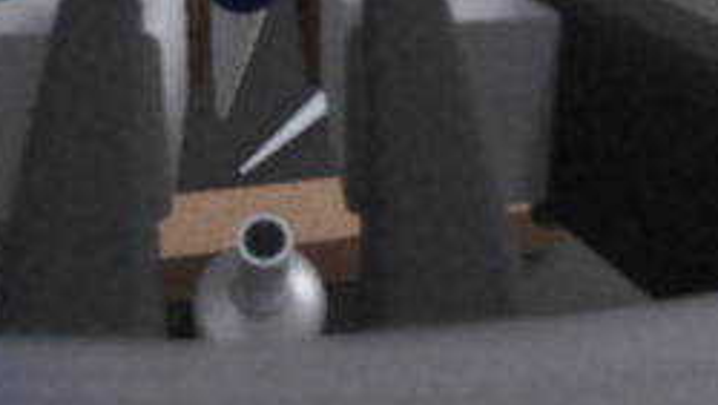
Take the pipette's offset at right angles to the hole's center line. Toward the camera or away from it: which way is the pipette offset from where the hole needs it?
Toward
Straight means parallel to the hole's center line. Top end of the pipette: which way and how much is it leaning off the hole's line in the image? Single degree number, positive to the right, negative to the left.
4°
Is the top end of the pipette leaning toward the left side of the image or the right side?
Right side
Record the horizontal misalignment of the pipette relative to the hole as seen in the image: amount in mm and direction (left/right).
9.5 mm left
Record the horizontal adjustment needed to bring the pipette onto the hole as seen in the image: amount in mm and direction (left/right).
9.5 mm right
